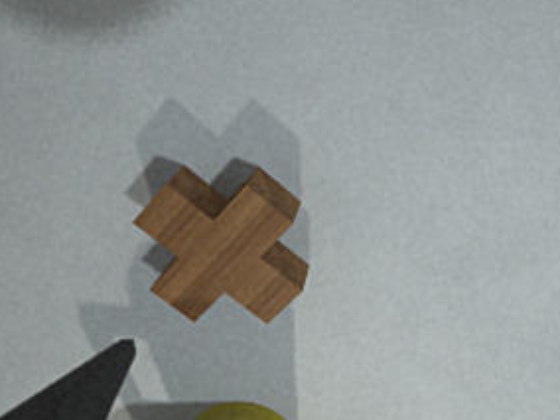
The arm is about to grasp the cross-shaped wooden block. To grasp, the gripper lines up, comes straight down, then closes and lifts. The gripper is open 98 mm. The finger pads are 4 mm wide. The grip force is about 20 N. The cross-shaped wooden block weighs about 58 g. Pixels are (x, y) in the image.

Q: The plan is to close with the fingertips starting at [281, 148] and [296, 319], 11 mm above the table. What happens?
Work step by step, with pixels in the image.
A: Way in: clear.
The fingers overlap it by 14 mm from their tips.
They meet a corner or a slope.
That's too steep for friction to hold.
Answer: It slips out as the fingers close.
